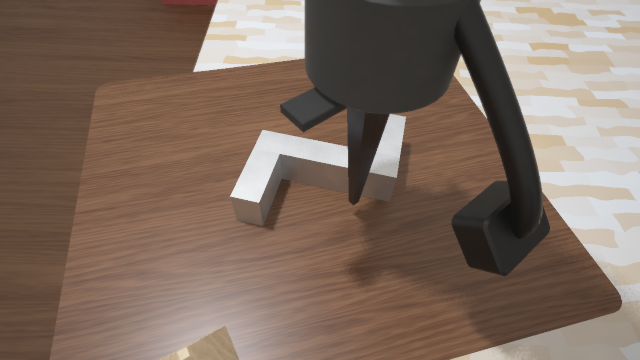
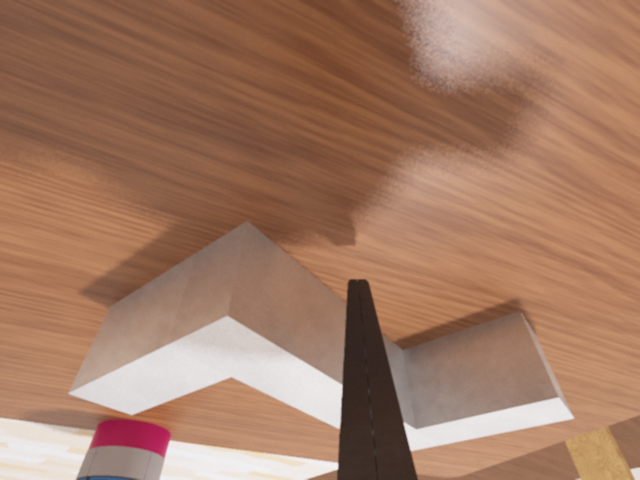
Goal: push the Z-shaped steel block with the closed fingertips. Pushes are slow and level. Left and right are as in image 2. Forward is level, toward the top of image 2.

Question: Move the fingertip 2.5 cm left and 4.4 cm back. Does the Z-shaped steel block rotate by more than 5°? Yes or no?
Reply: Yes

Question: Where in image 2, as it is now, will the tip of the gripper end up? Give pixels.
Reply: (282, 355)

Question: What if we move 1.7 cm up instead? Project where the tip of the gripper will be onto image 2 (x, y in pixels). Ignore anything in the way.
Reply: (361, 334)
